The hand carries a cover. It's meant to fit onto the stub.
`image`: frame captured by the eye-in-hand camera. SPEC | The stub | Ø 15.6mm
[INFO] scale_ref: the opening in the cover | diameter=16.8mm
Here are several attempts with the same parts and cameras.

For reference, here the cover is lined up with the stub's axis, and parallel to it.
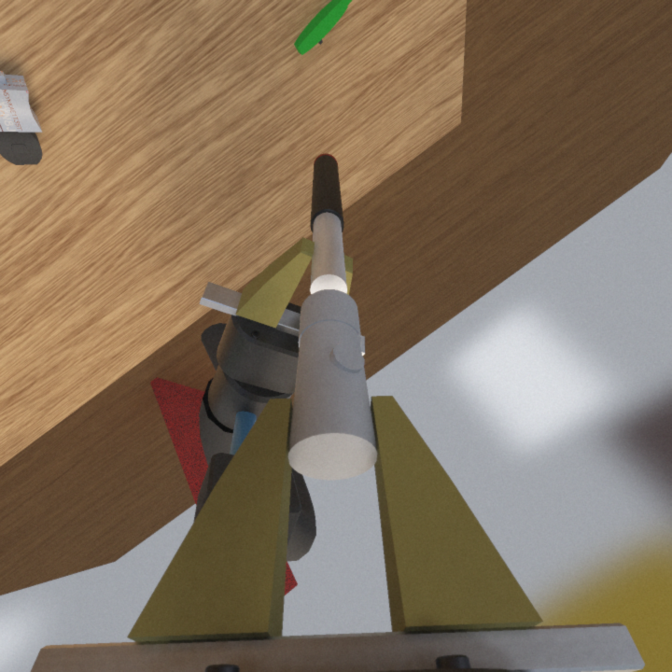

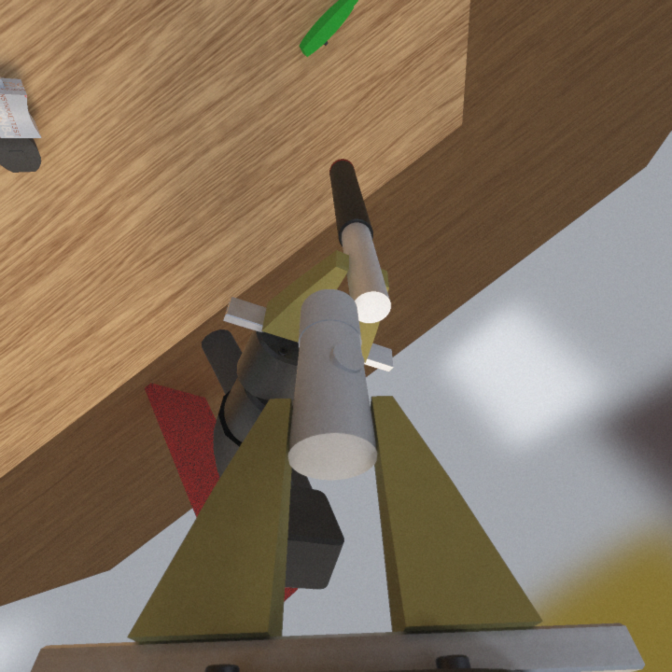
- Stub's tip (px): (371, 307)
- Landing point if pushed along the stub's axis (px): (329, 308)

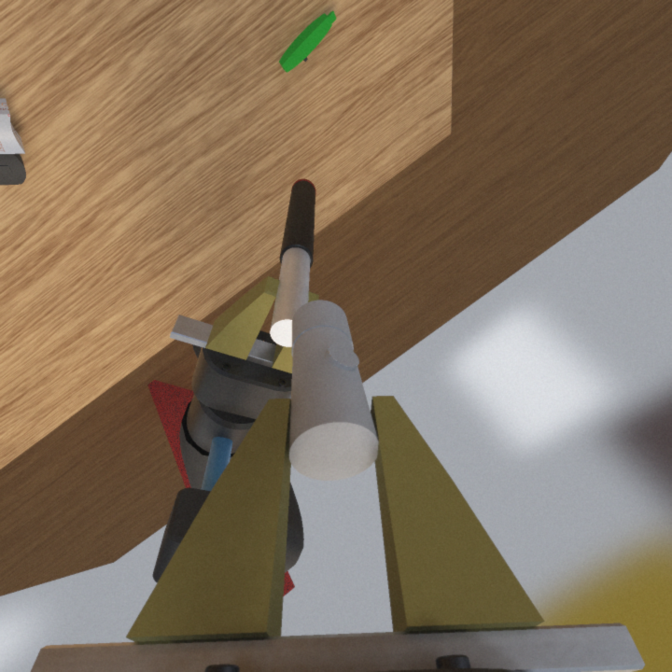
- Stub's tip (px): (288, 333)
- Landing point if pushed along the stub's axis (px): (319, 315)

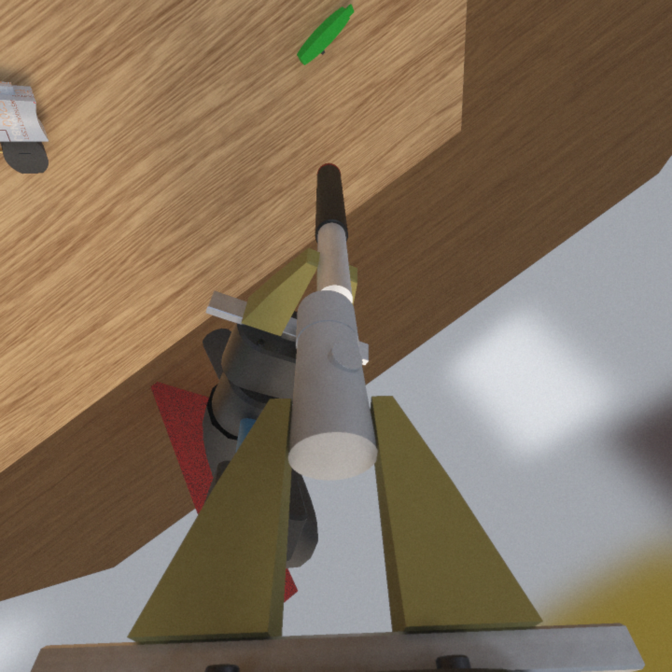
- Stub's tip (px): (334, 300)
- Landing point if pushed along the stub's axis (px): (325, 292)

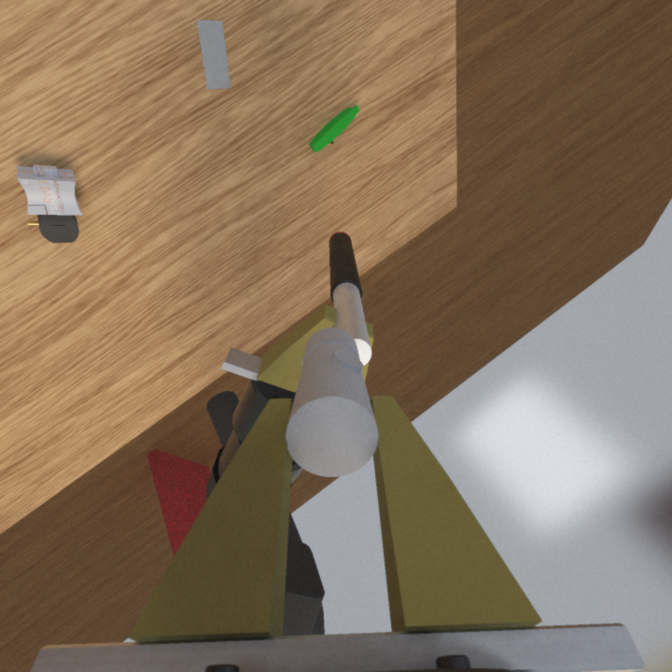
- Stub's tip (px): (353, 353)
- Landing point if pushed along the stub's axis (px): (331, 347)

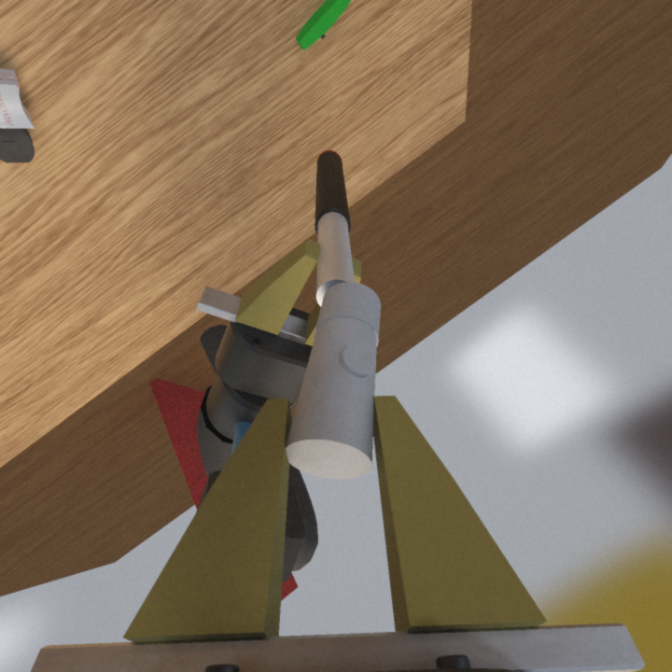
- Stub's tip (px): (336, 296)
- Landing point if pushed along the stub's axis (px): (350, 298)

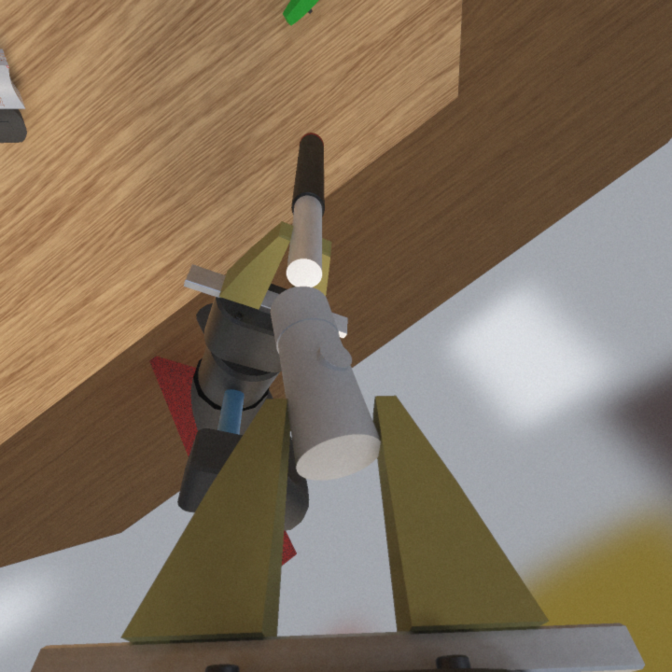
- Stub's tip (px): (304, 274)
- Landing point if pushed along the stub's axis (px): (302, 270)

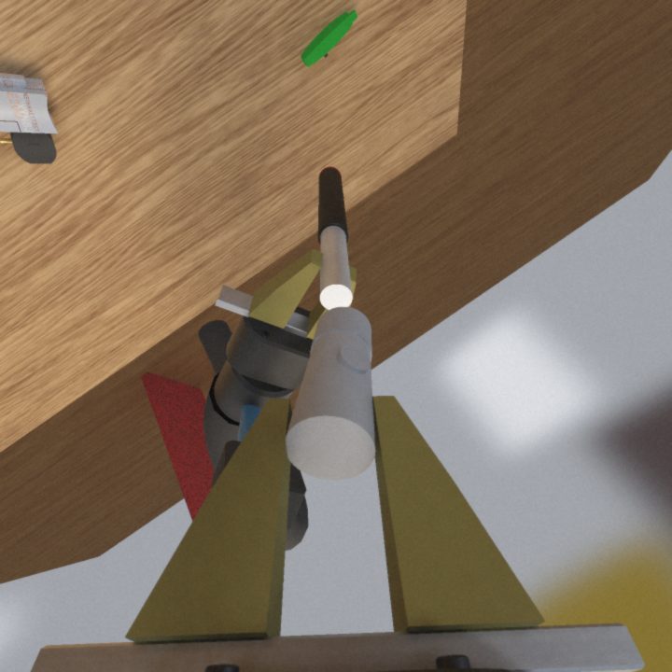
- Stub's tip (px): (336, 298)
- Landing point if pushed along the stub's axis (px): (340, 288)
